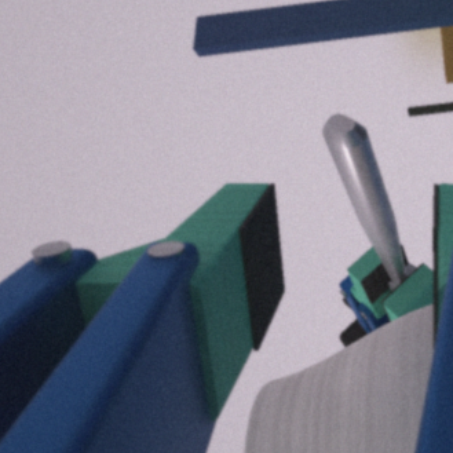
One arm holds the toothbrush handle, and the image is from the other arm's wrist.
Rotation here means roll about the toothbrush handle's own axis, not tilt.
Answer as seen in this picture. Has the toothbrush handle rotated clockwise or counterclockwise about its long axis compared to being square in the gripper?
Counterclockwise

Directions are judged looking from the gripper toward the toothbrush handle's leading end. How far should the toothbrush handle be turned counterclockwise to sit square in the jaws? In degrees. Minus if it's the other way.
11.6

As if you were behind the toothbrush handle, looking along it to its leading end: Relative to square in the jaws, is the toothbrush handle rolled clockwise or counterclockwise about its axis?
Clockwise
